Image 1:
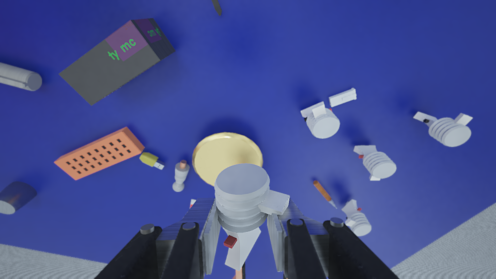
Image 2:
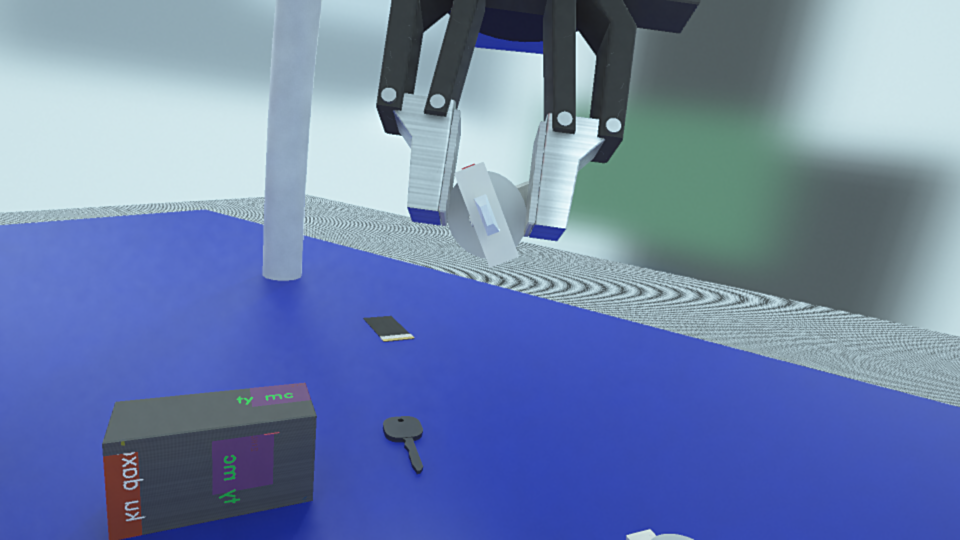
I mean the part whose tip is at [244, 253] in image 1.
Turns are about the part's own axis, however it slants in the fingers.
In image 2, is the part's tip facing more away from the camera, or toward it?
Toward

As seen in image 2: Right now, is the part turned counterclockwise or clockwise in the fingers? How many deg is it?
Counterclockwise, 28°
